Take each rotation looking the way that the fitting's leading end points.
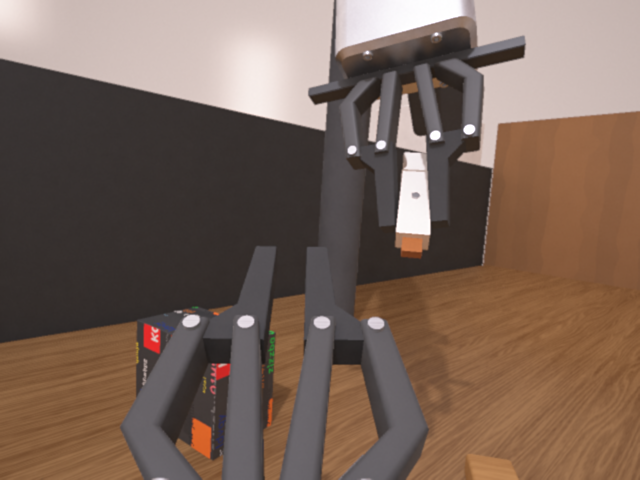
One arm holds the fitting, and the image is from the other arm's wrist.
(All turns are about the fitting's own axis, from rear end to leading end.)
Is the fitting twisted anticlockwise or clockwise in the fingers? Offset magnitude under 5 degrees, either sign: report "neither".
Anticlockwise
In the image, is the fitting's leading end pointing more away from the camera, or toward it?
Toward
